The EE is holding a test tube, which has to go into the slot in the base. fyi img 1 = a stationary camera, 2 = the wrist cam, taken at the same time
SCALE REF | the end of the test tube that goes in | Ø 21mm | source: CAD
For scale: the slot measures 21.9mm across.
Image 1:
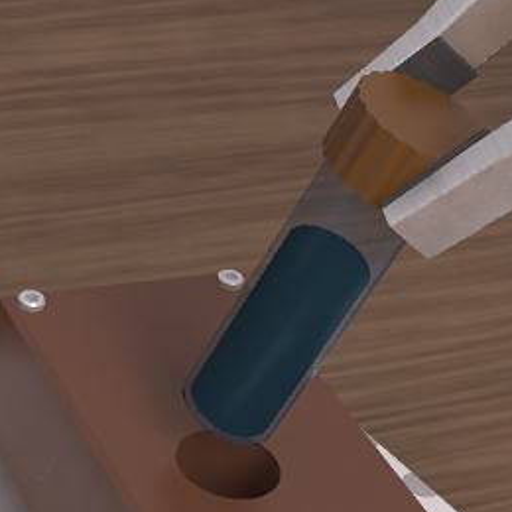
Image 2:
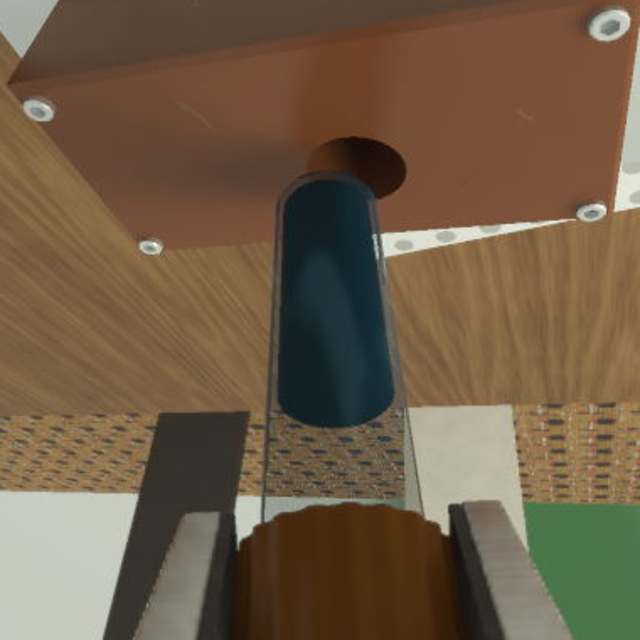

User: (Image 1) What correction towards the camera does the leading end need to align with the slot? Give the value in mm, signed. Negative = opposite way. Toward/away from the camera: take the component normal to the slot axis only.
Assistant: +4.9
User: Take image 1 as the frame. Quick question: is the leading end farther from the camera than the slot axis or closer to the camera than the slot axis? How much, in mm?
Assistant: farther, 4.9 mm
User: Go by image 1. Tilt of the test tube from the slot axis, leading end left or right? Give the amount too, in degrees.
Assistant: left, 15°
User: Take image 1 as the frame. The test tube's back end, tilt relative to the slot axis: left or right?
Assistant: right
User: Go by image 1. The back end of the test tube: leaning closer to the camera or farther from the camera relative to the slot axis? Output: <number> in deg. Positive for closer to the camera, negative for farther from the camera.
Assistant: +1
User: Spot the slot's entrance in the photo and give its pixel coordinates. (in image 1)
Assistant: (228, 463)
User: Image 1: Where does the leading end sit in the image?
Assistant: (226, 410)
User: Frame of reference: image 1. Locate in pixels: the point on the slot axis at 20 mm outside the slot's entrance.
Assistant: (248, 387)
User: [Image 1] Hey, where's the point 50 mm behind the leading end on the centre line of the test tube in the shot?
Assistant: (343, 234)
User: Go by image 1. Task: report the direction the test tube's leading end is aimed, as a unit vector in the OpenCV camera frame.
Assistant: [-0.35, 0.72, 0.60]
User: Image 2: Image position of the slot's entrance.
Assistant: (355, 171)
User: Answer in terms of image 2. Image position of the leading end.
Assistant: (326, 207)
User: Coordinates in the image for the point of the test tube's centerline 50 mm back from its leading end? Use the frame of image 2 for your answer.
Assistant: (337, 432)
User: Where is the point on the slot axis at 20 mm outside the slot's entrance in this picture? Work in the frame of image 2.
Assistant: (350, 249)
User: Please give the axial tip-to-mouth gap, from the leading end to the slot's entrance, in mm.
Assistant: 9.5 mm
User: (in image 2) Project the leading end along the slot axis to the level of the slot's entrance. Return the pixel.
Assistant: (329, 173)
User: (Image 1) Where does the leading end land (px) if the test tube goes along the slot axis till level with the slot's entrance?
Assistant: (217, 445)
